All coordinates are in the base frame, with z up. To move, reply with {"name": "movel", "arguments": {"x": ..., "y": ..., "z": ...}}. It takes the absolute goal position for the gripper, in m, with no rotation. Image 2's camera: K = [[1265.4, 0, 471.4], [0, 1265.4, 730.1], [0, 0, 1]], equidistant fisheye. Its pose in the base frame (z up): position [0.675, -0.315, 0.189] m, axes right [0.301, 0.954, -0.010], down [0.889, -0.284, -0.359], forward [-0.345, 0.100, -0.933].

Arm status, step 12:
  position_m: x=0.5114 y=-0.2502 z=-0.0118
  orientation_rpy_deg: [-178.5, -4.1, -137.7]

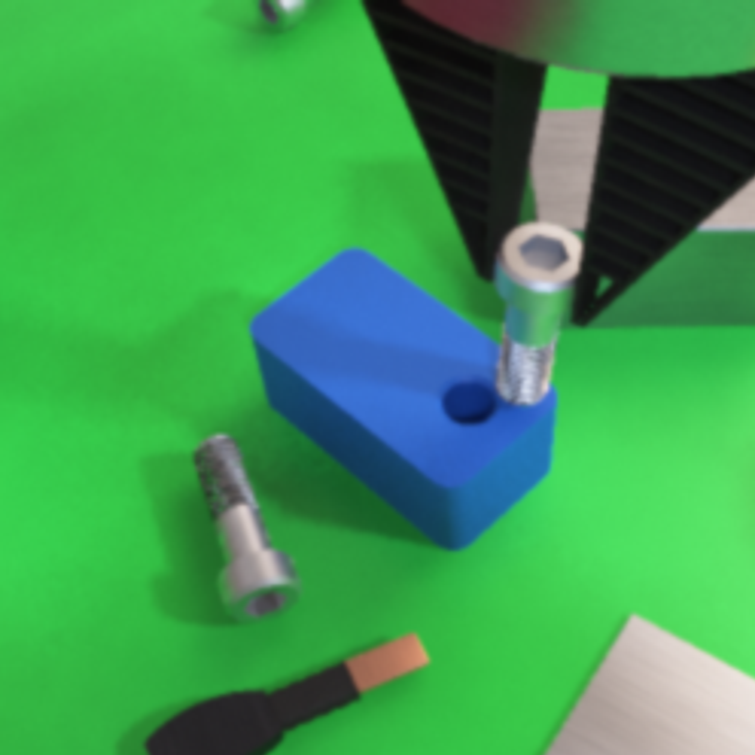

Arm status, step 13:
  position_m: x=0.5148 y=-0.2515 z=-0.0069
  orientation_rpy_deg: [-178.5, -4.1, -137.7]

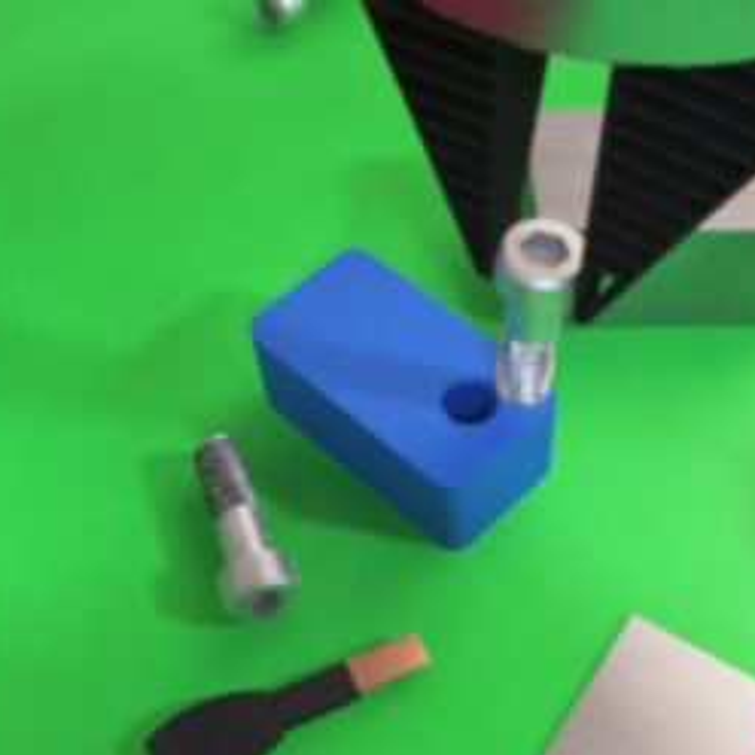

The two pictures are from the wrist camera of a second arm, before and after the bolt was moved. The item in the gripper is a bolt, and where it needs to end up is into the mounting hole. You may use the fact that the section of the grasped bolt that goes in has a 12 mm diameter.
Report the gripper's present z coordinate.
-0.0069 m
